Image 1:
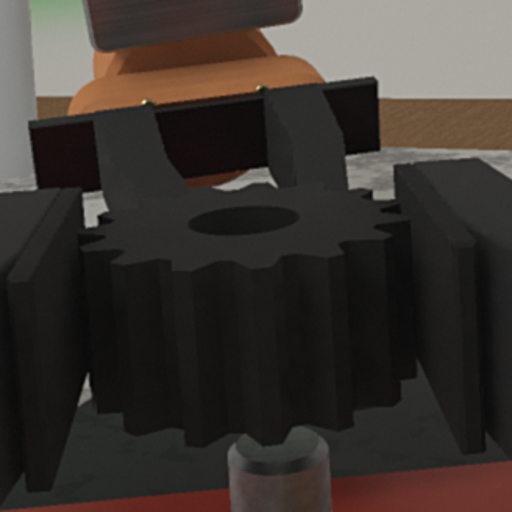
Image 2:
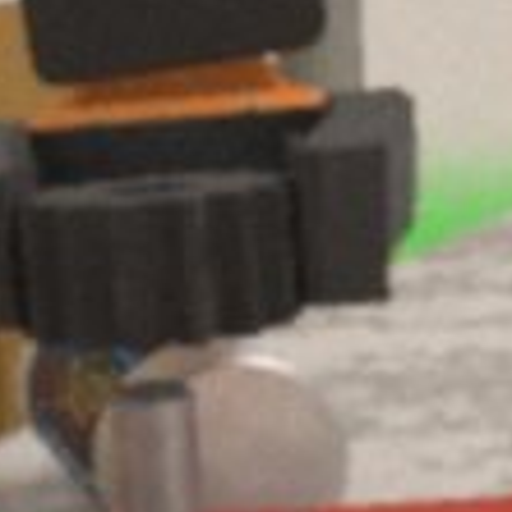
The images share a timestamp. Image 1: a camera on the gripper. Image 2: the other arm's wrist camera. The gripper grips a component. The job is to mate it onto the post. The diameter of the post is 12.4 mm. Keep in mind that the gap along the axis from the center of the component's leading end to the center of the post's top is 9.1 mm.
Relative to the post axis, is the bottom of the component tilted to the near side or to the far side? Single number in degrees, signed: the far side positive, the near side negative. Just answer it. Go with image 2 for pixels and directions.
0
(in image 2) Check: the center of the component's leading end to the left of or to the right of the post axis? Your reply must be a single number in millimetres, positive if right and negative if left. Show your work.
Bottom at (162, 323), post at (151, 386)
Gap along the axis ≈ 9.1 mm
Pushed straight on, it lands at (167, 386)
Its miss has a component of 16.1 px right
Scale that way ≈ 6.97 px/mm
Offset = 16.1 / 6.97 = 2.3 mm
Answer: 2.3
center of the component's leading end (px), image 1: (253, 372)
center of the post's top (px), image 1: (277, 442)
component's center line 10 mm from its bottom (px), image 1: (248, 292)
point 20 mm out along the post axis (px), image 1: (267, 284)
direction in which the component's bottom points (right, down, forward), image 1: [0.06, 0.99, 0.11]
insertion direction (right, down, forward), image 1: [0.06, 0.99, 0.11]
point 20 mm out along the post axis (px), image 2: (139, 248)
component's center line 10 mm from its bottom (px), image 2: (156, 253)
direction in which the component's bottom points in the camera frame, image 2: [0.09, 0.95, 0.30]
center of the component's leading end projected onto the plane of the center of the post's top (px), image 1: (258, 444)
